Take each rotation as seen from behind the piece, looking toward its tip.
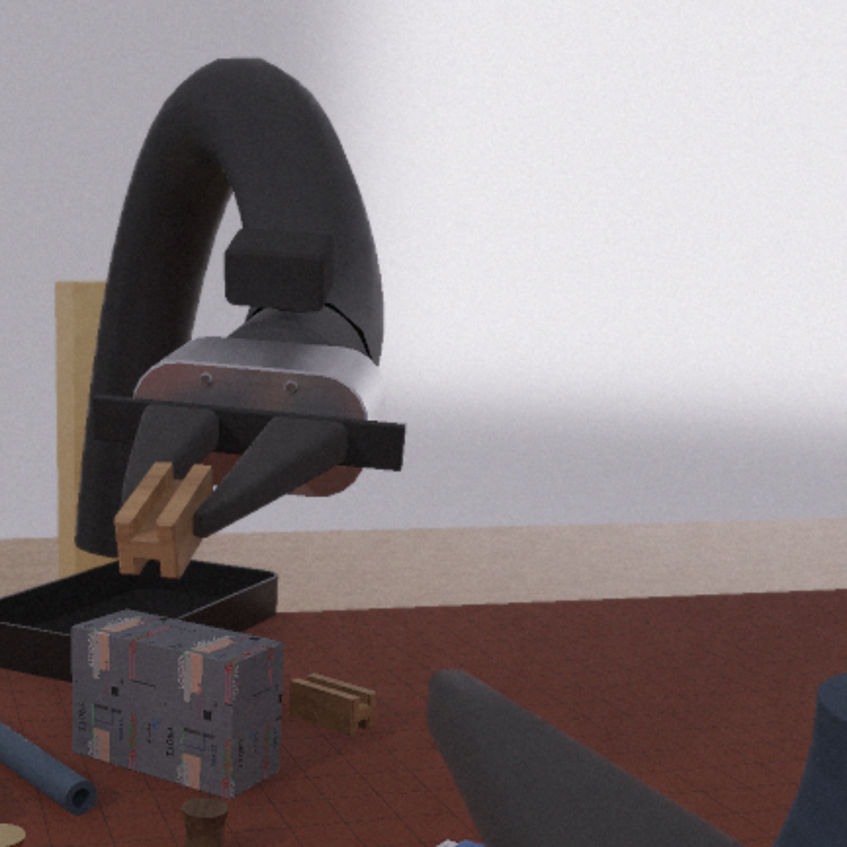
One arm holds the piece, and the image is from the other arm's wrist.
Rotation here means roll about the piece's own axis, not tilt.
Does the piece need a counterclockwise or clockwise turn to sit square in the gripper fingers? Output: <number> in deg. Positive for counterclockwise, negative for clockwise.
3
